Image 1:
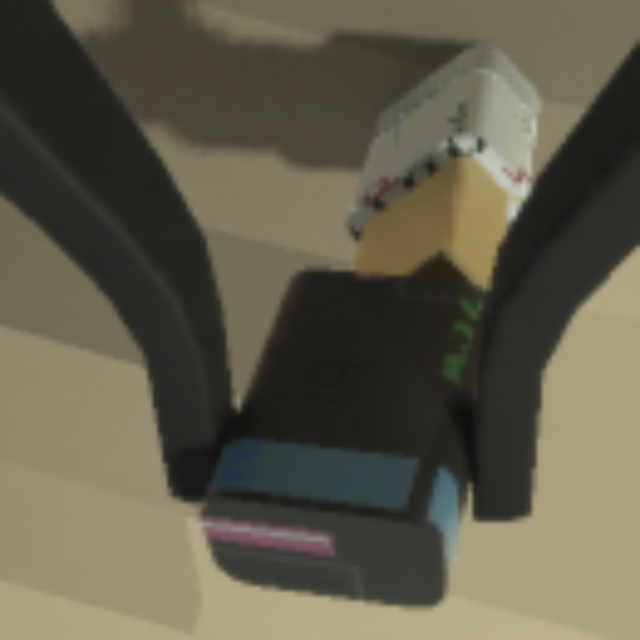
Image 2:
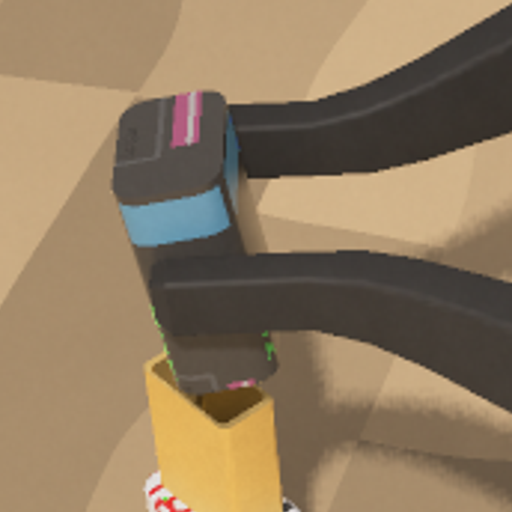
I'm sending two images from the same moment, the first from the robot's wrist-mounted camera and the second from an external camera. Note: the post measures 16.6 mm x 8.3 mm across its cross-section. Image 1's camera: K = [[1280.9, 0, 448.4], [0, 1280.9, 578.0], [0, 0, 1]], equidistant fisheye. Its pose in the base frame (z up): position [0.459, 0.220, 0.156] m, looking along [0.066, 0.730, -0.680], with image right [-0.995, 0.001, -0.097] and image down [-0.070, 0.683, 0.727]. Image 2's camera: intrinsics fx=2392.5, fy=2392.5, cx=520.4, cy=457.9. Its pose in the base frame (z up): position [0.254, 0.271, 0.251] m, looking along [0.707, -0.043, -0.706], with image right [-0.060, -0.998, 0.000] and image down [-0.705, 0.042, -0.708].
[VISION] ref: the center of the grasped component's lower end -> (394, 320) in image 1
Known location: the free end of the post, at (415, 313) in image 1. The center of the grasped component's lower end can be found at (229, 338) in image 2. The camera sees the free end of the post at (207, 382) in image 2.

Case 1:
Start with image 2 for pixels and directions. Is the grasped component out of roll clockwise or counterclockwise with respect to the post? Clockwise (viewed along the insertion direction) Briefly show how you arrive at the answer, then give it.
Across its leading end, its midline runs from (178, 347) to (280, 329)
Matched to the post, that would run from (189, 366) to (269, 312)
So it's rolled about 40° clockwise
So: clockwise
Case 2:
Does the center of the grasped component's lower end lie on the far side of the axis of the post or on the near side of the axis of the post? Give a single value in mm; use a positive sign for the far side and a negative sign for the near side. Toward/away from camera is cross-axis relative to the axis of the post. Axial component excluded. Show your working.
Image 2: leading end at (229, 338), post at (207, 382)
Image 1: leading end at (394, 320), post at (415, 313)
Let g be the gap along the axis, d the offset away from image 2's camera, and s the offset to the right in image 2
s ≈ 3.4 mm
In image 2 it looks 5.0 mm out along the axis: 0.74 g + 0.68 d - 0.01 s = 5.0
In image 1 it looks -1.8 mm across the axis (right is positive): -0.96 d - 0.29 s = -1.8
Solving: g = 6.0 mm, d = 0.8 mm
So: 0.8
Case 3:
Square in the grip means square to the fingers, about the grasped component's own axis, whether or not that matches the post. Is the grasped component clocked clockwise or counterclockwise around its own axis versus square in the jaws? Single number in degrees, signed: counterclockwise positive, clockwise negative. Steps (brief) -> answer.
Across its leading end, its midline runs from (178, 347) to (280, 329)
Square in the fingers, that would run from (178, 346) to (280, 331)
So it's rolled about 3° counterclockwise
So: 3
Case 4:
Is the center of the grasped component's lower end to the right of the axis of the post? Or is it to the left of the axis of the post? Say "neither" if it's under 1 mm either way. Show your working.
Leading end at (229, 338), post at (207, 382)
Gap along the axis ≈ 6.0 mm
Pushed straight on, it lands at (233, 374)
Its miss has a component of 27.2 px right
Scale that way ≈ 8.08 px/mm
Offset = 27.2 / 8.08 = 3.4 mm
So: right
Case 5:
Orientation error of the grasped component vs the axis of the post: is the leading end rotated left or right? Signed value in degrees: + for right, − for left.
8
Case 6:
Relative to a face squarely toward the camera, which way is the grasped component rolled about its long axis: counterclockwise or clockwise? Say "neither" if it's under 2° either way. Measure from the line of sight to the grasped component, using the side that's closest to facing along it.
clockwise
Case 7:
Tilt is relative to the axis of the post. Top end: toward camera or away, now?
away
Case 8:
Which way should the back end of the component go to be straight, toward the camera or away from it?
Toward the camera, by 6°.
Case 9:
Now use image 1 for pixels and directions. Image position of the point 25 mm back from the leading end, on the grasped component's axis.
(333, 520)
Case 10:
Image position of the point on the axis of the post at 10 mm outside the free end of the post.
(403, 371)
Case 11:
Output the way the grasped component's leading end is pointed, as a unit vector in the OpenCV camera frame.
[0.19, -0.82, 0.55]
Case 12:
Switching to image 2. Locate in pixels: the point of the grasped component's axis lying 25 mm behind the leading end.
(178, 169)
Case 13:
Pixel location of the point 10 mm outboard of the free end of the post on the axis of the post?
(199, 322)
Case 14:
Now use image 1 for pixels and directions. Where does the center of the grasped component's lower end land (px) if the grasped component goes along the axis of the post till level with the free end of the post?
(402, 286)
